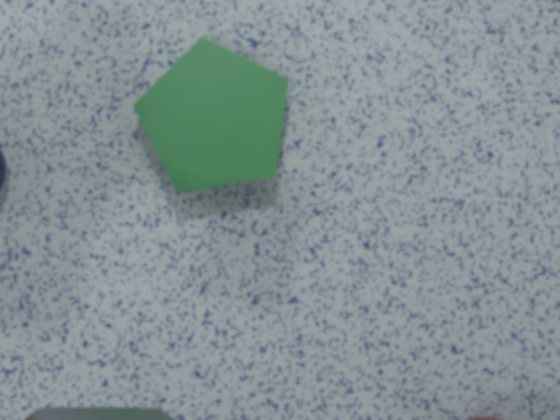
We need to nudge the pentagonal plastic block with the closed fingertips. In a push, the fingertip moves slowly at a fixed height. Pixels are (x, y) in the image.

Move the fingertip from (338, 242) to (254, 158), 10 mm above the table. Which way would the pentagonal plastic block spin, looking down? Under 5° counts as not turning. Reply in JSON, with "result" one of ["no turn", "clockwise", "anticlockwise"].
{"result": "no turn"}
